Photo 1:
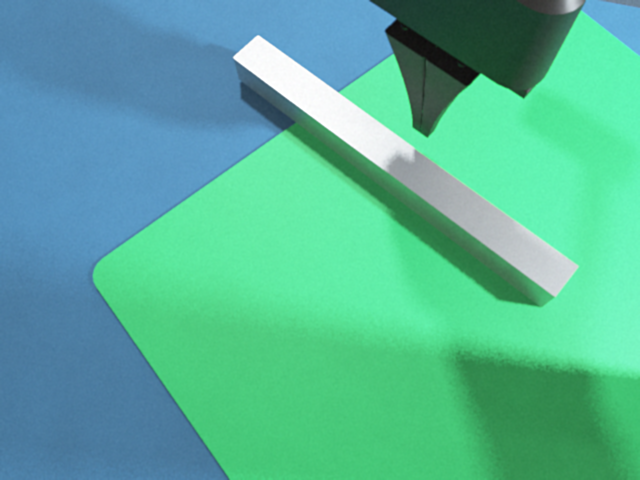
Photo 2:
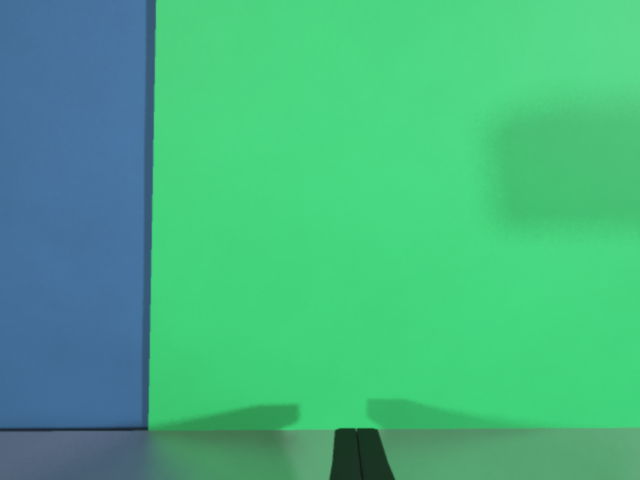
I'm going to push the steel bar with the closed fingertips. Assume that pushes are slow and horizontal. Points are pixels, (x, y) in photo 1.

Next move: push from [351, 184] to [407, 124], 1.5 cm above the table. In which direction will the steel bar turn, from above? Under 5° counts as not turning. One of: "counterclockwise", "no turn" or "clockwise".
clockwise
